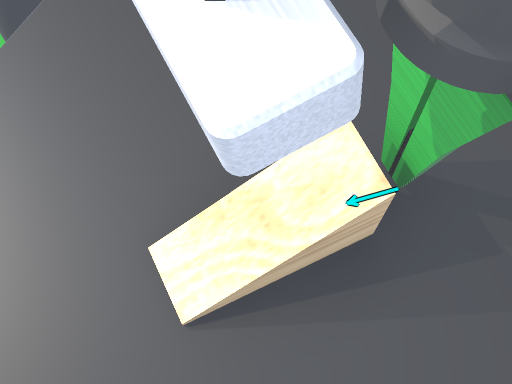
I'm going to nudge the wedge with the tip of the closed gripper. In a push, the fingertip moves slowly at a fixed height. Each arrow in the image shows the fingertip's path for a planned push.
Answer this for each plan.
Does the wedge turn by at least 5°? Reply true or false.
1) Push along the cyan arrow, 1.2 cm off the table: false
